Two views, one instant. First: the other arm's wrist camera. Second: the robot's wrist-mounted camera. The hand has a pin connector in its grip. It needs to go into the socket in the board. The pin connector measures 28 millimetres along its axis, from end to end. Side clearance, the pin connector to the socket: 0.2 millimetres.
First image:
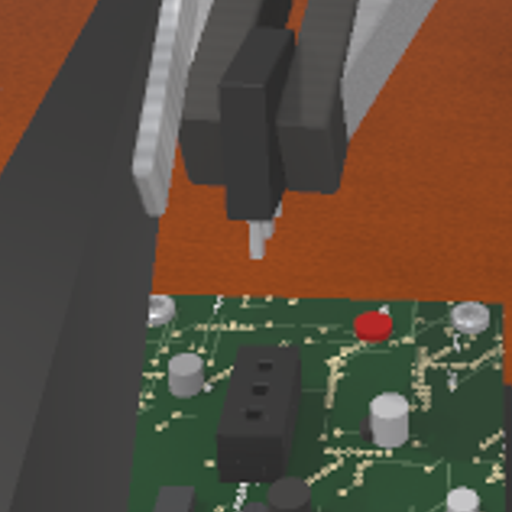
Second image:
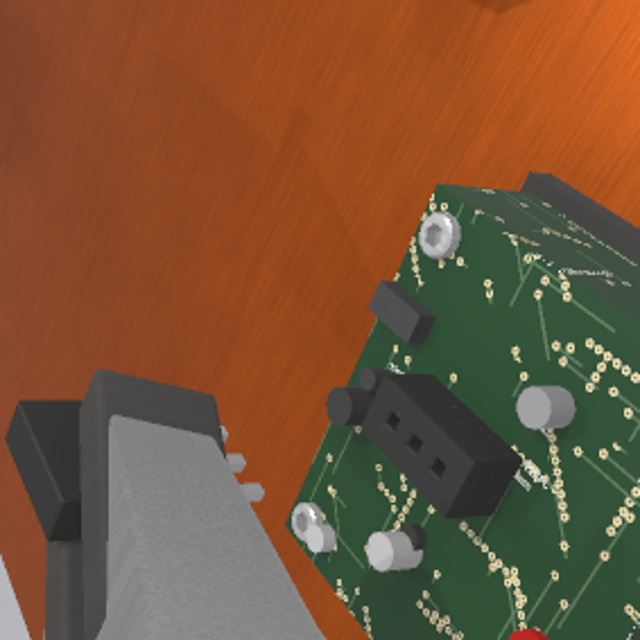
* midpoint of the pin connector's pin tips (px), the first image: [267, 234]
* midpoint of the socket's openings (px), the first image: [259, 388]
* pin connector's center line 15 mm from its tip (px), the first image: [261, 140]
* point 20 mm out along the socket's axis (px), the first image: [254, 273]
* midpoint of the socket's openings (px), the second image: [413, 444]
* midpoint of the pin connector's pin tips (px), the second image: [241, 462]
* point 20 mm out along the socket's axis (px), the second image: [290, 448]
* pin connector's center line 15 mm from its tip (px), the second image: [134, 465]
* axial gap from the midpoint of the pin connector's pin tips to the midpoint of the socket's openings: 26.6 mm
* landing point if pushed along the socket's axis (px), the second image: [407, 455]
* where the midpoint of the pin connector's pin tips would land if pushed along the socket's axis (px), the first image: [273, 388]

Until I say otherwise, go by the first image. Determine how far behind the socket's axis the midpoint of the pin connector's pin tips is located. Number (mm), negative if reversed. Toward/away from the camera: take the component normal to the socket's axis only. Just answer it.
-0.4

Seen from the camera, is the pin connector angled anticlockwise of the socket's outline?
No

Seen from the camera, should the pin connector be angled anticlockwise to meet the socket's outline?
Yes
